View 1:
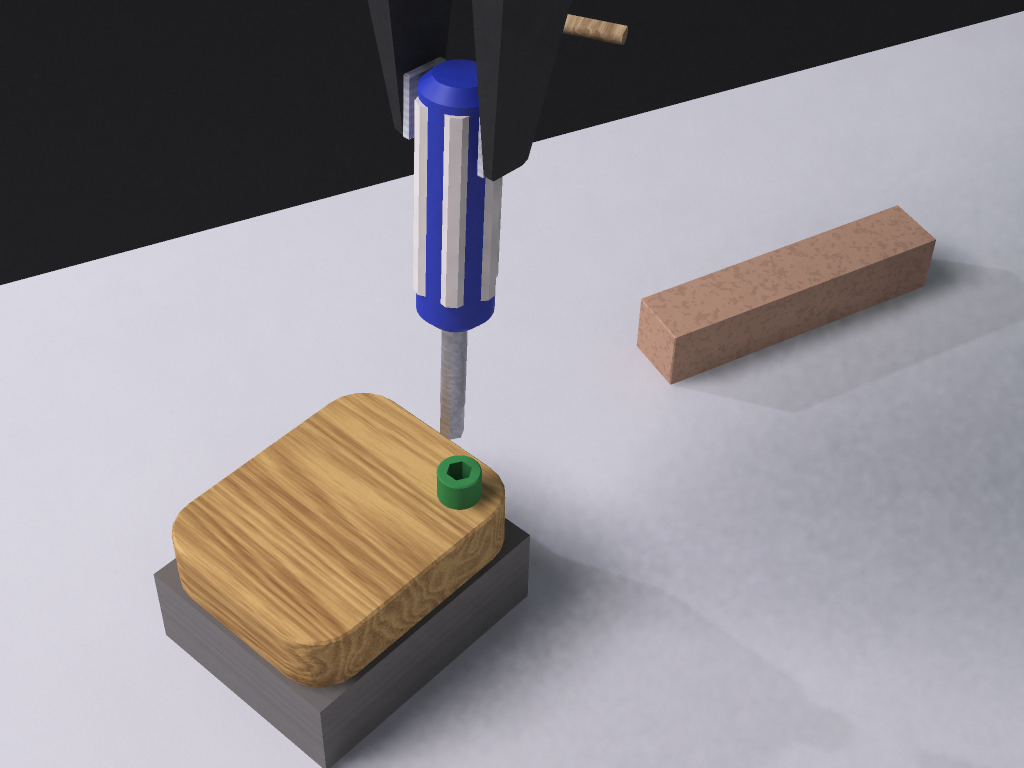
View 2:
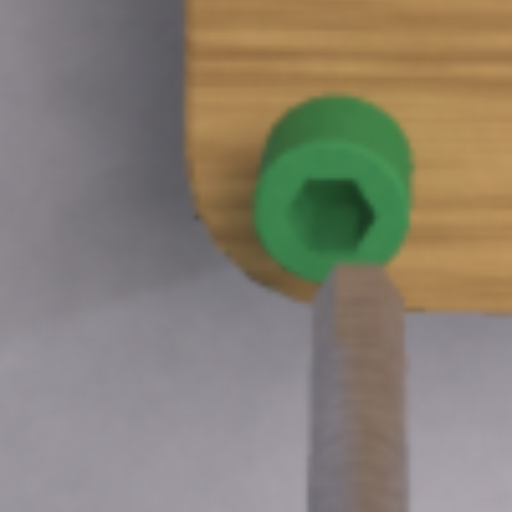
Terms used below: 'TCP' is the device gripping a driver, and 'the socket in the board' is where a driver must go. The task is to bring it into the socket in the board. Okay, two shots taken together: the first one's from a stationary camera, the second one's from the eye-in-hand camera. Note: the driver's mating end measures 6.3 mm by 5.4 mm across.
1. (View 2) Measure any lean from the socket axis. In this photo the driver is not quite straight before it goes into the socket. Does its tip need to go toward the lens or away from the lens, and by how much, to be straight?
Away from the lens, 5°
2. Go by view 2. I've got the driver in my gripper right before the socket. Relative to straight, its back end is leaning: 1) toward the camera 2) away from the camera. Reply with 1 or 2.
2
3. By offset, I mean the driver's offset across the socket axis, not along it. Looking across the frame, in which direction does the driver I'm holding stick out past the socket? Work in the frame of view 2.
To the right.
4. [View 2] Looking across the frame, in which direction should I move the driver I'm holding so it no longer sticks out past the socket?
To the left.
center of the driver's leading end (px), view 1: (451, 432)
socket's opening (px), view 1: (459, 470)
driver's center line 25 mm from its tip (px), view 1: (453, 354)
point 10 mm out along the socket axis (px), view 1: (459, 443)
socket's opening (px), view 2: (330, 215)
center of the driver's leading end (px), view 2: (358, 296)
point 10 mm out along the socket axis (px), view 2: (322, 279)
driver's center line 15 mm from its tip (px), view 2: (358, 426)
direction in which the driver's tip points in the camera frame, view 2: [0.00, -0.35, 0.94]
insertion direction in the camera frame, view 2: [0.05, -0.27, 0.96]
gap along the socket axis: 12.1 mm
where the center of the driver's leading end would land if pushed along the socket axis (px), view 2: (366, 217)
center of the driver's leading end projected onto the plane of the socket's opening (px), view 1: (452, 465)
